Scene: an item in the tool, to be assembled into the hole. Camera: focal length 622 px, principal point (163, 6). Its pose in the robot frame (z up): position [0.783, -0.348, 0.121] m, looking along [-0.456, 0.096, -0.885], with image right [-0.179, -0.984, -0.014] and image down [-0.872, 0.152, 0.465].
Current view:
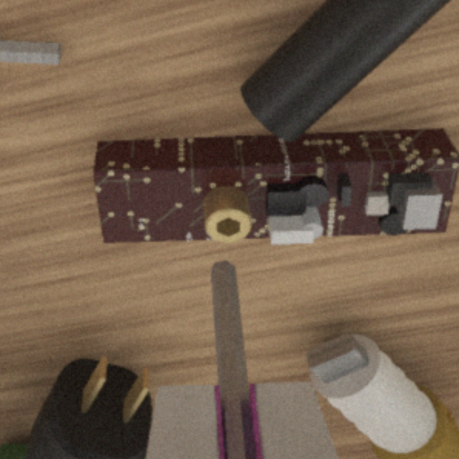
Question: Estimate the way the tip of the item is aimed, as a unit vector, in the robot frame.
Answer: [-0.05, 0.01, -1.00]
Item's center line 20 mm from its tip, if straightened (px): (230, 359)

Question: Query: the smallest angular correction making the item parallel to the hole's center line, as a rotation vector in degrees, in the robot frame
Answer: [0, -3, 0]
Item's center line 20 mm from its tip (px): (230, 355)
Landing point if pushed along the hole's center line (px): (219, 227)
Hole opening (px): (228, 227)
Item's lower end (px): (223, 267)

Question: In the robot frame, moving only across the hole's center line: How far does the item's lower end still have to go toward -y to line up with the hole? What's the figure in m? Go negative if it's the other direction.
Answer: 0.002

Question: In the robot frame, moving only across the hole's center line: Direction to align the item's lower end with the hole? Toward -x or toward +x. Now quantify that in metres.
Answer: 0.000 m
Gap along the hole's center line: 0.011 m
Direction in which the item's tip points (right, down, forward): [0.02, -0.42, 0.91]

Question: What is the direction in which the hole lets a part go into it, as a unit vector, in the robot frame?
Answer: [0.00, 0.00, -1.00]

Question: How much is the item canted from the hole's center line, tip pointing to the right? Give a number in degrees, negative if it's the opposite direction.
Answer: 0

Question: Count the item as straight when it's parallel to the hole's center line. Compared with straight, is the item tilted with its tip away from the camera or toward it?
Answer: It's tilted with its tip away from the camera.
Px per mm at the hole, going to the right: 4.4
